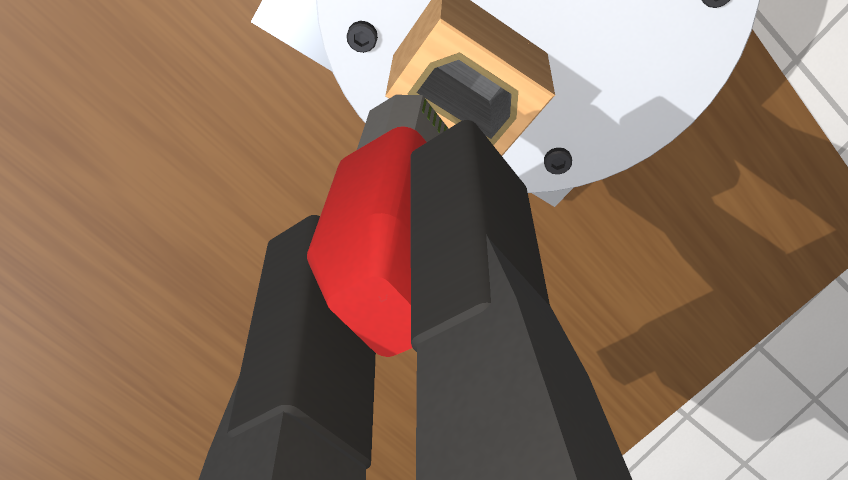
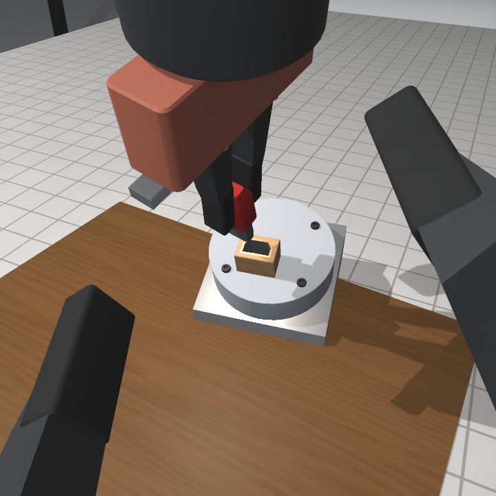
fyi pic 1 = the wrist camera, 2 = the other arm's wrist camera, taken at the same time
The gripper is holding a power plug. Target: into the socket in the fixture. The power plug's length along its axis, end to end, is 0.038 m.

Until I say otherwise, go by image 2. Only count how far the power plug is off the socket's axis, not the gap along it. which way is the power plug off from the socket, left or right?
left
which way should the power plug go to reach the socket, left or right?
right
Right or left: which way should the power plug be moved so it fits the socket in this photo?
right
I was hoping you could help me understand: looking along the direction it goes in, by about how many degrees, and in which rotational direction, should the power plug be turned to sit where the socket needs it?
20.3° counterclockwise
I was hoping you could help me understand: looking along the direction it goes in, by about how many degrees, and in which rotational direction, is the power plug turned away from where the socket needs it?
20.3° clockwise
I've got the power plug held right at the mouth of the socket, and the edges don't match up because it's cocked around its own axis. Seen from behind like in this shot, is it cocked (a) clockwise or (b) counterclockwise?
a
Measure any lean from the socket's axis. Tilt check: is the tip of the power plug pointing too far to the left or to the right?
right
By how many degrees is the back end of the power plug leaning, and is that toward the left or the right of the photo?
3.1°, toward the left.
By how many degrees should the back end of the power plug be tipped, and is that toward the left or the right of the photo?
3.1°, toward the right.
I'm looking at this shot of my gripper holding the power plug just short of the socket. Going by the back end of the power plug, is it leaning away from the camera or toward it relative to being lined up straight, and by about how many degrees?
Toward the camera, 2.4°
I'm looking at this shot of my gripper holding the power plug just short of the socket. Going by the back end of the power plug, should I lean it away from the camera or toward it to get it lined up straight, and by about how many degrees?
Away from the camera, 2.4°
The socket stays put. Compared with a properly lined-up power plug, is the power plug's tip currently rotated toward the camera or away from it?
The tip is rotated 2.4° away from the camera.
